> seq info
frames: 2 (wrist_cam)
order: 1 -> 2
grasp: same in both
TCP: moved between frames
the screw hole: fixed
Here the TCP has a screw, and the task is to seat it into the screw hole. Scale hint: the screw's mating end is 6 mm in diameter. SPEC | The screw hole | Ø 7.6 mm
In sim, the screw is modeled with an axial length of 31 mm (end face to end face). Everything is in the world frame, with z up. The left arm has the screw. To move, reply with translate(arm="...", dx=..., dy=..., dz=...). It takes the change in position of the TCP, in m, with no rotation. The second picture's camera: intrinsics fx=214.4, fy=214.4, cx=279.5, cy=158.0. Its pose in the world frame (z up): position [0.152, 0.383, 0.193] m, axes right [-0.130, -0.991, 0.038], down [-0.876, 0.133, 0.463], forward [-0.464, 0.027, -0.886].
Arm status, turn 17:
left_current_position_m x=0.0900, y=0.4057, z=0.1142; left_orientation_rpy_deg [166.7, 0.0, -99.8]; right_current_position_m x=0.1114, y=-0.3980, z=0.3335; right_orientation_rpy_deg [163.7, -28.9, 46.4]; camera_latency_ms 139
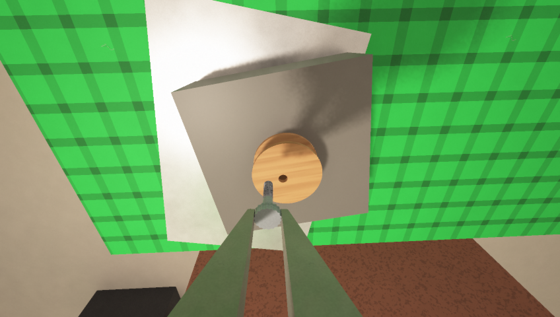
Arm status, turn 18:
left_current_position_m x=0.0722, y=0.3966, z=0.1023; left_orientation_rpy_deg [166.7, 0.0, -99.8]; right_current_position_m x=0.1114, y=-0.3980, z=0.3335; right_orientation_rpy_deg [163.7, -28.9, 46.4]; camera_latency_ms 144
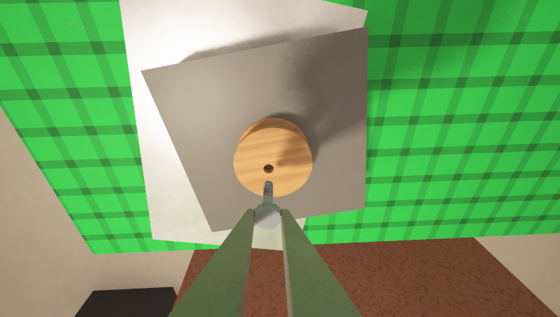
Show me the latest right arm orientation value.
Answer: [163.7, -28.9, 46.4]
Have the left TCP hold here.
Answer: translate(arm="left", dx=0.0000, dy=0.0000, dz=0.0000)
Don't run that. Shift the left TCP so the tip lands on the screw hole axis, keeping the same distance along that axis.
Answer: translate(arm="left", dx=-0.0009, dy=0.0001, dz=0.0000)
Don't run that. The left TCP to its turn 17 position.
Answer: translate(arm="left", dx=0.0178, dy=0.0091, dz=0.0119)
